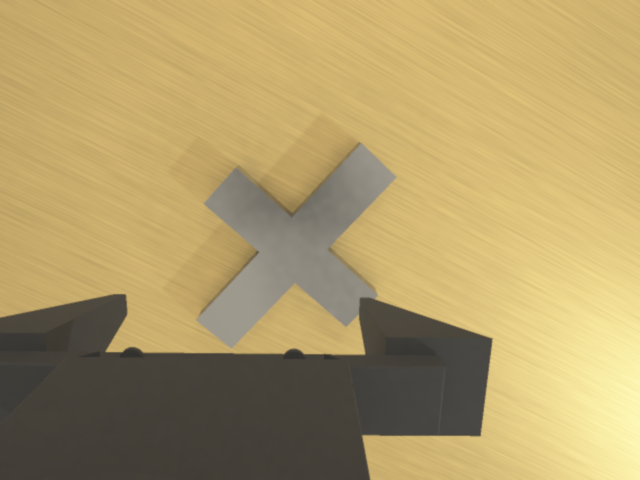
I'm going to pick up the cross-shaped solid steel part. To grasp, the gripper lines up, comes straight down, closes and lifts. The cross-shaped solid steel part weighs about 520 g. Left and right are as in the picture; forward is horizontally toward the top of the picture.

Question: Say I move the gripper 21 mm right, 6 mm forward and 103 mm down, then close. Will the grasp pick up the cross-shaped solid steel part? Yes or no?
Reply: No
